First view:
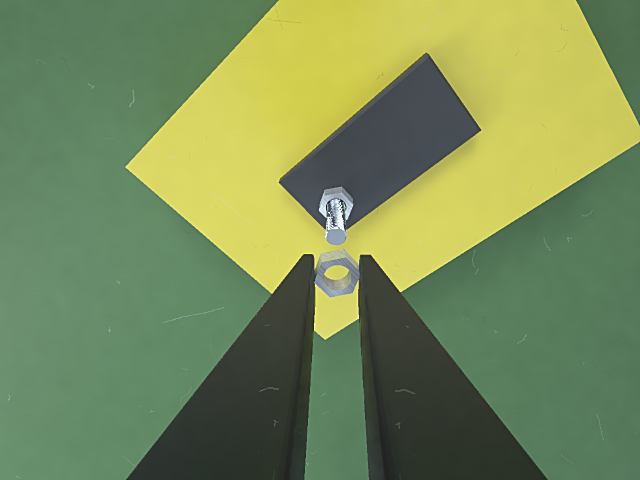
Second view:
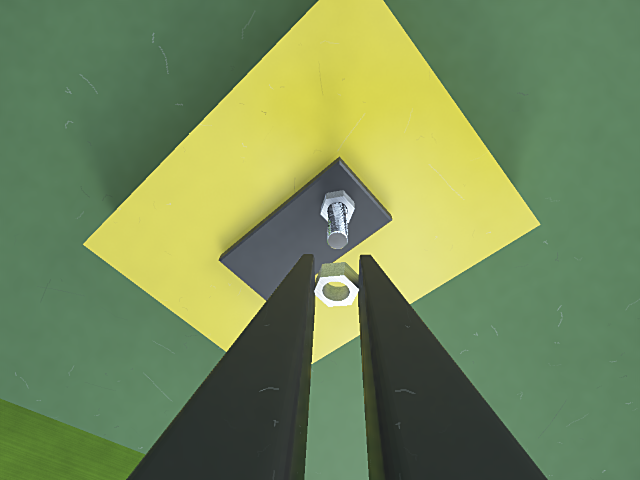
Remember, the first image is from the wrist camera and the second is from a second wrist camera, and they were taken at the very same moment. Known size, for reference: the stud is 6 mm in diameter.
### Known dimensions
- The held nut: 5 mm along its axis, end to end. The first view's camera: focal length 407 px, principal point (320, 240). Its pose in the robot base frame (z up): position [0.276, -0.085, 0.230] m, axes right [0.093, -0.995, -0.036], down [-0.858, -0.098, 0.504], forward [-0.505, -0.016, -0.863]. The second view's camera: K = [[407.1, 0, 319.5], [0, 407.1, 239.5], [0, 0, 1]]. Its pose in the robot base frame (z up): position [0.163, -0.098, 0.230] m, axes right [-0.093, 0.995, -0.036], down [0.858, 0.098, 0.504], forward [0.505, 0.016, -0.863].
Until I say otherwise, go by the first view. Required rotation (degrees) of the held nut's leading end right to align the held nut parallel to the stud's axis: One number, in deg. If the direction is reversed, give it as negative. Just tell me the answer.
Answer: 4
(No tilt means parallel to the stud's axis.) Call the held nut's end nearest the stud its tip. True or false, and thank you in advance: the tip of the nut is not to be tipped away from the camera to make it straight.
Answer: True
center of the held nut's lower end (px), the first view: (335, 267)
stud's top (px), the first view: (335, 236)
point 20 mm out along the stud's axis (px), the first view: (335, 279)
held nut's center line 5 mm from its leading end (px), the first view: (337, 277)
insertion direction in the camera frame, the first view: [0.04, -0.50, 0.86]
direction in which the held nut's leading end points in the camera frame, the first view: [-0.04, -0.40, 0.92]
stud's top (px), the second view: (337, 240)
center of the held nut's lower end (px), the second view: (337, 276)
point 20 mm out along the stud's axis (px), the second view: (337, 283)
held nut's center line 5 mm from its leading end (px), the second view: (336, 291)
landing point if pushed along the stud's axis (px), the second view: (337, 242)
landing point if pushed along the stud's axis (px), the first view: (335, 234)
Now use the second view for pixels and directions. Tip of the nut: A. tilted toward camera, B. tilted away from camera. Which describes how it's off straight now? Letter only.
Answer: A
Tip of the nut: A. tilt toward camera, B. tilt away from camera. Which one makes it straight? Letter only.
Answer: B
